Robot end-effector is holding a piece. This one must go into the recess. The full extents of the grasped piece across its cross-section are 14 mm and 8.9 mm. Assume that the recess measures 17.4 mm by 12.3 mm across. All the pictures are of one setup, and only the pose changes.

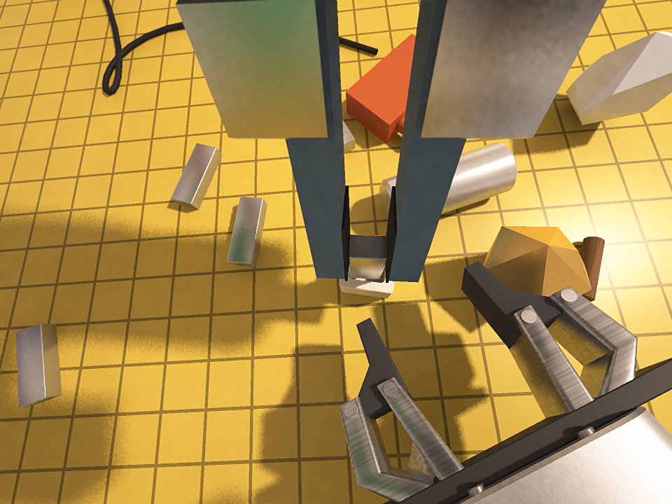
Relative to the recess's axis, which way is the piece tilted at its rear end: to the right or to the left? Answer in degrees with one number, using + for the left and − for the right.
0
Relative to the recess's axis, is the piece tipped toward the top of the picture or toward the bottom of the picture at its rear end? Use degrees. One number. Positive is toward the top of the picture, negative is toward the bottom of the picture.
0
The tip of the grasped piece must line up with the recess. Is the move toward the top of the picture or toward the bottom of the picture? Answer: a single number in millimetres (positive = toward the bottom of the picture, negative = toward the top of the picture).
-0.7
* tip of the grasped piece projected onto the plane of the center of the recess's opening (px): (365, 270)
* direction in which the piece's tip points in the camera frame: [0.07, 0.27, 0.96]
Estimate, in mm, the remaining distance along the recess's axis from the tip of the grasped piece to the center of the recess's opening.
Hard to tell when looking along the axis: roughly 0 to 6 mm. A side view would settle it.

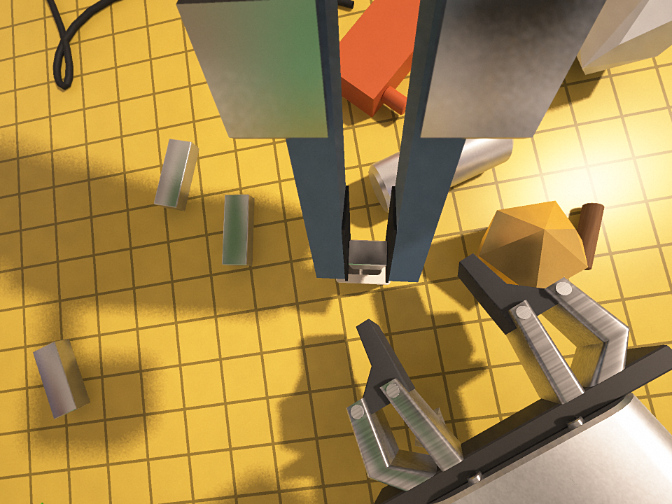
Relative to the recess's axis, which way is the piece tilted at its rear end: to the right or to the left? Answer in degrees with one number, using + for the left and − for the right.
0
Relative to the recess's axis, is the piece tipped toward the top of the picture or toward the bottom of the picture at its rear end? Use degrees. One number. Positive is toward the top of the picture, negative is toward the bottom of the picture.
0
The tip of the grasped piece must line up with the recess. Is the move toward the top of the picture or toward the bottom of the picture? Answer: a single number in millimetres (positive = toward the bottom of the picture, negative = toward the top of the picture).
+0.8
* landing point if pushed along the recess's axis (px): (366, 260)
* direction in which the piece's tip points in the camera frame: [0.09, 0.10, 0.99]
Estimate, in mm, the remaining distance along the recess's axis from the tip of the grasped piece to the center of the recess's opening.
Hard to tell when looking along the axis: roughly 0 to 4 mm. A side view would settle it.

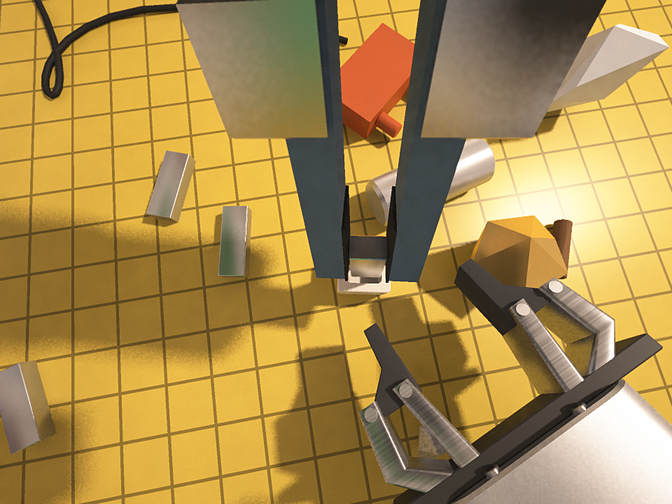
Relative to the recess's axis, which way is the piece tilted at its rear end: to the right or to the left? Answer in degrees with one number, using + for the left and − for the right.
+5
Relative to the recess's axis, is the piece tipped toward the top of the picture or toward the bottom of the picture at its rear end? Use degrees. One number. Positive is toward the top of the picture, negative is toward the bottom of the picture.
+3
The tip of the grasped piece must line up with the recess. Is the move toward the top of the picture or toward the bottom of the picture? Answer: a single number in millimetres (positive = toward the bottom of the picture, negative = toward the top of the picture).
+0.7
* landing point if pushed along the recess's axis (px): (364, 269)
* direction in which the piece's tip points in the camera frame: [0.07, 0.24, 0.97]
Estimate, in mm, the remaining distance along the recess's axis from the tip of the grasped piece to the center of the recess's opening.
Hard to tell when looking along the axis: roughly 0 to 9 mm. A side view would settle it.

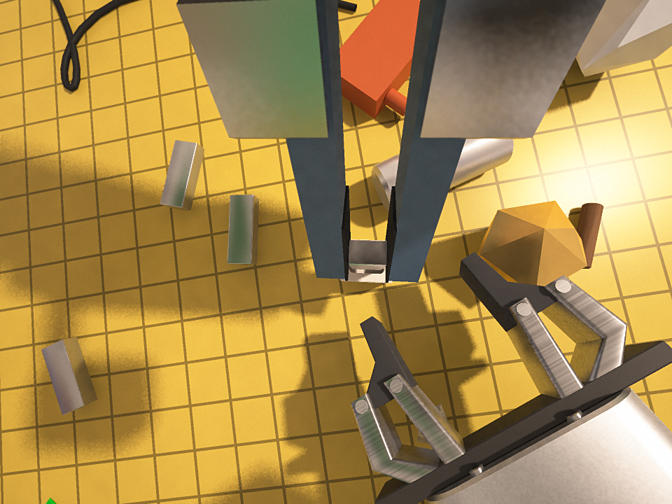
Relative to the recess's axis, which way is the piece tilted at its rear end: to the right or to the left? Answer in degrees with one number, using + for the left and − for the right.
0
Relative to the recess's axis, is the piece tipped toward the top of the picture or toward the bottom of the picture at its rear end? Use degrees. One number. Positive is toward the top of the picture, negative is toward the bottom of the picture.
0
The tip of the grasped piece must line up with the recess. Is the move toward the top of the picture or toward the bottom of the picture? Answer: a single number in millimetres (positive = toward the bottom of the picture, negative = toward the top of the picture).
0.0
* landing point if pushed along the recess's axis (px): (366, 260)
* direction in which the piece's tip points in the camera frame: [0.09, 0.10, 0.99]
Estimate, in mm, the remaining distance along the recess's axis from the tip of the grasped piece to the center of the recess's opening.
Hard to tell when looking along the axis: roughly 0 to 7 mm. A side view would settle it.

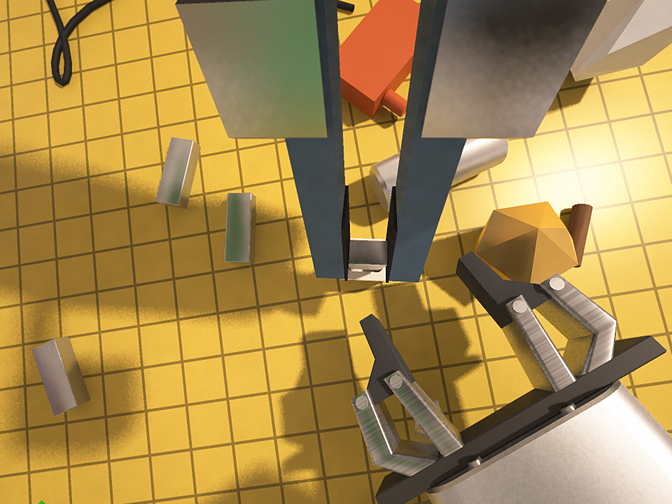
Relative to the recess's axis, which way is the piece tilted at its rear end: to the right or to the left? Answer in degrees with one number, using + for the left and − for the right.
0
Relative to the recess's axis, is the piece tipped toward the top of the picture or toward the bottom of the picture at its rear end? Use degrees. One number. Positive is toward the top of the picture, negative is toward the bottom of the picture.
0
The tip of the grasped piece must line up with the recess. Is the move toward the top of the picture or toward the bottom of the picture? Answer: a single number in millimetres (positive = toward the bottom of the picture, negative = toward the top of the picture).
-0.7
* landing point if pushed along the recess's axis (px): (364, 260)
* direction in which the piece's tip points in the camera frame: [0.06, 0.10, 0.99]
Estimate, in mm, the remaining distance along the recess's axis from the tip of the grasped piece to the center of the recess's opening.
Hard to tell when looking along the axis: roughly 0 to 9 mm. A side view would settle it.

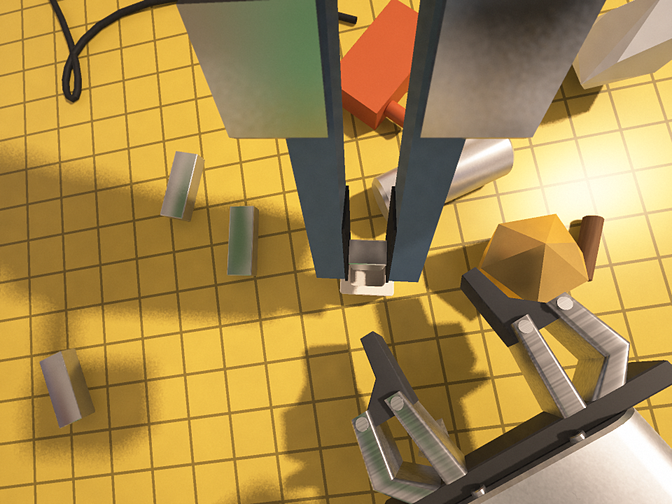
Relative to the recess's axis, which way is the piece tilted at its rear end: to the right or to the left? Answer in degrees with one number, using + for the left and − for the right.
0
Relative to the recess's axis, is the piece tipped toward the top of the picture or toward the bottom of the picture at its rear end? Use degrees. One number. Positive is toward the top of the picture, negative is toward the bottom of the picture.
0
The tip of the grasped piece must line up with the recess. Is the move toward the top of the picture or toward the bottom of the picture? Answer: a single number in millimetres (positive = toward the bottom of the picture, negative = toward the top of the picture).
+5.9
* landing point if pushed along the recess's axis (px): (366, 261)
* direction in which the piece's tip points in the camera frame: [0.09, 0.11, 0.99]
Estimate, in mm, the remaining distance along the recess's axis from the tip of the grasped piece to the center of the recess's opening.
Hard to tell when looking along the axis: roughly 0 to 7 mm. A side view would settle it.

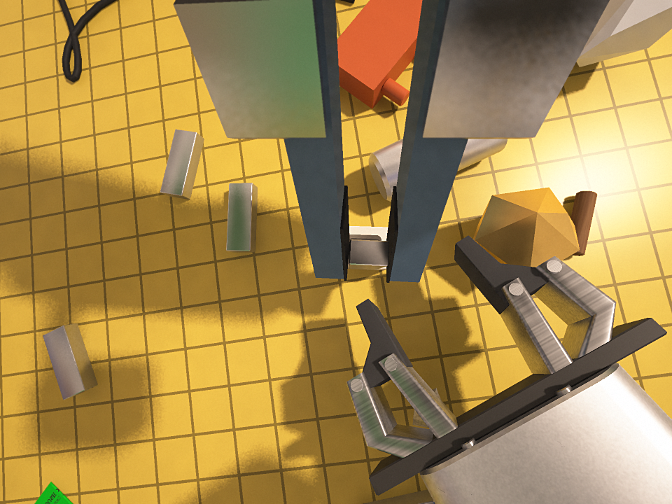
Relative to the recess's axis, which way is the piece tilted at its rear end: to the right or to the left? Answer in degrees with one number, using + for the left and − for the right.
-4
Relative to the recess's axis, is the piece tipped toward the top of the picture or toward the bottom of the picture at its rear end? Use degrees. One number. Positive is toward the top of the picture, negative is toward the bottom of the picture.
0
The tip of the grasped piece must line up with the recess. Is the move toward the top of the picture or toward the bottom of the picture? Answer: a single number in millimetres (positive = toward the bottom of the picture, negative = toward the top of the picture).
-6.9
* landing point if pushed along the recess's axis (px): (362, 260)
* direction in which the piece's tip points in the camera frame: [0.02, 0.10, 0.99]
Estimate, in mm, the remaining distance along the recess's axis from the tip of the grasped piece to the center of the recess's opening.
Hard to tell when looking along the axis: roughly 0 to 9 mm. A side view would settle it.

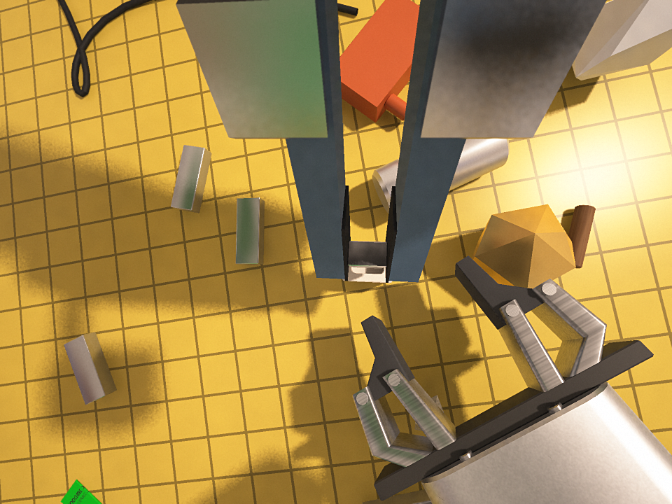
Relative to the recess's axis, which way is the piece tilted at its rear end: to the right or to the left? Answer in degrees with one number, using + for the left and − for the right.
0
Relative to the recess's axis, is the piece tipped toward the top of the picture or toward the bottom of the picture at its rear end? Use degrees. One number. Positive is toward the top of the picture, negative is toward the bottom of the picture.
0
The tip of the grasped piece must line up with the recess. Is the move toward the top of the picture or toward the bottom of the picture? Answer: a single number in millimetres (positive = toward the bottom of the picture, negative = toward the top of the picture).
+1.1
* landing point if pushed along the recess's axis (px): (367, 259)
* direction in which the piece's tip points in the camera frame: [0.10, 0.07, 0.99]
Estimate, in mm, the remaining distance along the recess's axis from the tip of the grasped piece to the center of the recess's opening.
Hard to tell when looking along the axis: roughly 0 to 16 mm. A side view would settle it.
